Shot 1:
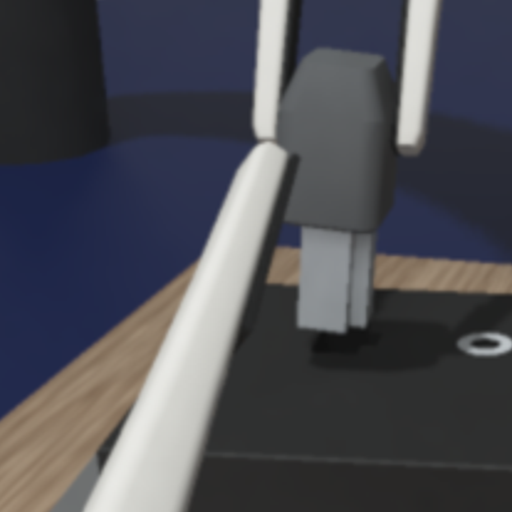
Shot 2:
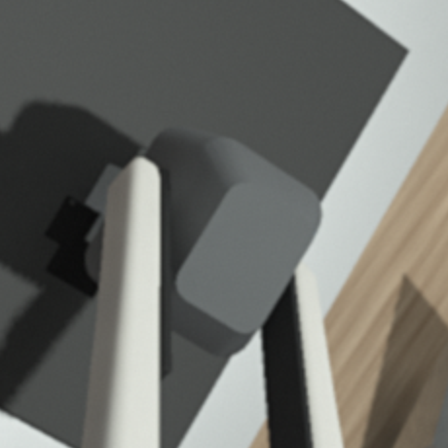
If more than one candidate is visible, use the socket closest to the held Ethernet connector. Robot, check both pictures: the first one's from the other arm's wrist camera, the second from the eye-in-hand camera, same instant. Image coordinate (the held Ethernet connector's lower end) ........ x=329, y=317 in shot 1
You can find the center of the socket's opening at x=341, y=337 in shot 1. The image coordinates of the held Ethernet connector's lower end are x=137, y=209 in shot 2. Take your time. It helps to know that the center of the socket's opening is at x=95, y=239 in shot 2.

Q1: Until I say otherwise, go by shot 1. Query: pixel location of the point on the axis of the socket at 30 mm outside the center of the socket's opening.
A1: x=331, y=132
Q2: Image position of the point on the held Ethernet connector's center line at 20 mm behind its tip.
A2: x=337, y=177
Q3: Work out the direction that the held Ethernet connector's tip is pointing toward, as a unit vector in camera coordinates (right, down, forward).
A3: [-0.12, 0.91, 0.40]
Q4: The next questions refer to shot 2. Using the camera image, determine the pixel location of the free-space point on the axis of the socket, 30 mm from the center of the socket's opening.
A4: x=202, y=285
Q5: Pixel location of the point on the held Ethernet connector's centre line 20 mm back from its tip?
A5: x=191, y=234
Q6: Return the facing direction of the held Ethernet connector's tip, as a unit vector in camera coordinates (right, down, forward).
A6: [-0.28, -0.17, 0.95]
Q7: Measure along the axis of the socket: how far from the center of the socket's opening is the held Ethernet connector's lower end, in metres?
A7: 0.0050 m
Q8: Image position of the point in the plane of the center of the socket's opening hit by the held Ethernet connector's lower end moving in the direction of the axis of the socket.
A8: x=121, y=203
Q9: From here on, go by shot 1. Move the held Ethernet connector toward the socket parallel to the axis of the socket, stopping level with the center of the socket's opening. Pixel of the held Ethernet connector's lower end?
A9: x=331, y=350
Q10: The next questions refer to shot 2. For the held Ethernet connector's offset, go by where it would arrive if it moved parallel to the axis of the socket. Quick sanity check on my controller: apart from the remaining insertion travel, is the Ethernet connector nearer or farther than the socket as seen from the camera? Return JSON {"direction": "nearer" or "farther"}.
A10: {"direction": "farther"}
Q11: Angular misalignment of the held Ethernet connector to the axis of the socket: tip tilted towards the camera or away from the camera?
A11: away
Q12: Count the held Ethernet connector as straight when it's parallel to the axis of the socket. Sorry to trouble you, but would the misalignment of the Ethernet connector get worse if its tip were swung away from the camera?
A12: Yes
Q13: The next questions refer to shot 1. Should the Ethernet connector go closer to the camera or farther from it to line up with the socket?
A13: Farther
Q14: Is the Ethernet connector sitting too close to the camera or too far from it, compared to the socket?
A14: Too close
